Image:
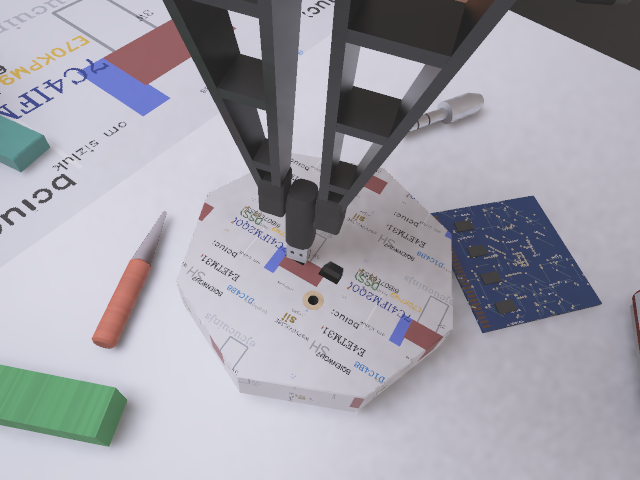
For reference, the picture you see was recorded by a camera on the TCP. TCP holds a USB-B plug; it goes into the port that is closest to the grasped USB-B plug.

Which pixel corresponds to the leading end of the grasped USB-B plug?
(299, 252)
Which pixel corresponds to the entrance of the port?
(299, 253)
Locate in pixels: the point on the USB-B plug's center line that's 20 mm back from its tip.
(301, 225)
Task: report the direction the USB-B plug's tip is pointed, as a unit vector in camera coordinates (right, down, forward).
[-0.07, 0.51, 0.86]
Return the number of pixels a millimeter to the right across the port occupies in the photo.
2.6
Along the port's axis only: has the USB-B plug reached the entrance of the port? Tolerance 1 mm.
Yes
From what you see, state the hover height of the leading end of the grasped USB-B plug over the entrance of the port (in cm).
0.03 cm
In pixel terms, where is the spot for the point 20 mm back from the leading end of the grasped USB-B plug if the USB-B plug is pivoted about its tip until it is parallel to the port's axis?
(302, 223)
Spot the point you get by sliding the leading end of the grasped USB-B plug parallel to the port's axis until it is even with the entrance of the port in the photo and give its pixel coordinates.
(299, 253)
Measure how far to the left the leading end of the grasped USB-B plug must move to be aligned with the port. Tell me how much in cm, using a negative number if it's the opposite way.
0.00
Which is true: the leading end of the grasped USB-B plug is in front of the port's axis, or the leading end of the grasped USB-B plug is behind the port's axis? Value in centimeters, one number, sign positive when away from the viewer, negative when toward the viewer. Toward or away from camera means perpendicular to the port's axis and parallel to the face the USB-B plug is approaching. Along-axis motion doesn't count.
0.00
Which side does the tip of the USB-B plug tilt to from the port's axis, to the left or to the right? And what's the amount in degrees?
Right, 1 degree
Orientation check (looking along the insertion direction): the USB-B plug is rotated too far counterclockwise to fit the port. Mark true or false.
True
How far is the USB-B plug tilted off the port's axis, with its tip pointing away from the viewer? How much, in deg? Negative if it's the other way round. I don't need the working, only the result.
3
